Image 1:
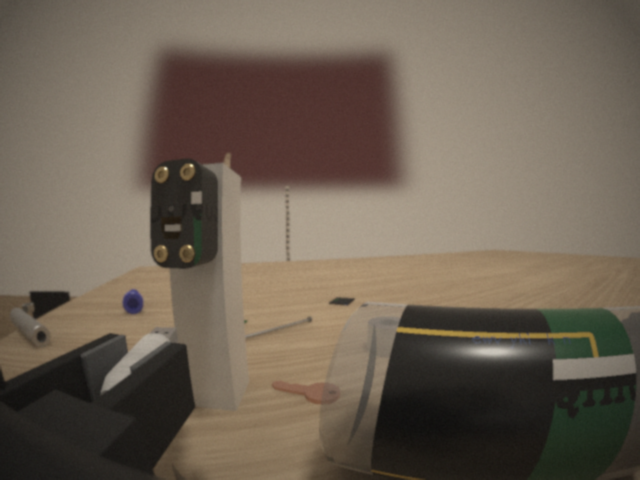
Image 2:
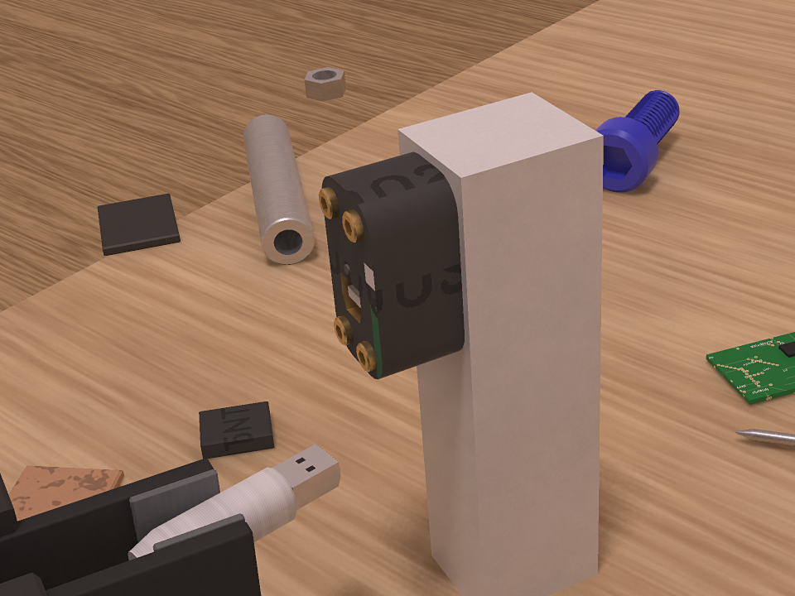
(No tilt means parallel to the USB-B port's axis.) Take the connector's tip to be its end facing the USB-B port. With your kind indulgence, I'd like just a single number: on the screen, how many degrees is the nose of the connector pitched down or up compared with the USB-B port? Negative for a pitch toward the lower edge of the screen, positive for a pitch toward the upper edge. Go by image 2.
+8°
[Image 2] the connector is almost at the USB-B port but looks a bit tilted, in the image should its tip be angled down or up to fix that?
its tip should be angled down.
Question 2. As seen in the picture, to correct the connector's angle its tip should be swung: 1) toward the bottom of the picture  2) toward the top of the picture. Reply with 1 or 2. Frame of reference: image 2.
1
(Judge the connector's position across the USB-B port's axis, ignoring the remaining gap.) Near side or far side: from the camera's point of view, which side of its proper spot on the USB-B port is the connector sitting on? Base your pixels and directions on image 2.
Far side
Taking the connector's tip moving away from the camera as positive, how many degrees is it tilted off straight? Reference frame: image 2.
10°
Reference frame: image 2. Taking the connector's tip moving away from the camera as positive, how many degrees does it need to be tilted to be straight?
-10°
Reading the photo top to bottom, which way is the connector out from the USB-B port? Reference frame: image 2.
Toward the bottom
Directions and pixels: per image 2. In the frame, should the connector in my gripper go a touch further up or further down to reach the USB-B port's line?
up
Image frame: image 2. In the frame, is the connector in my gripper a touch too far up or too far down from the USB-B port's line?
down
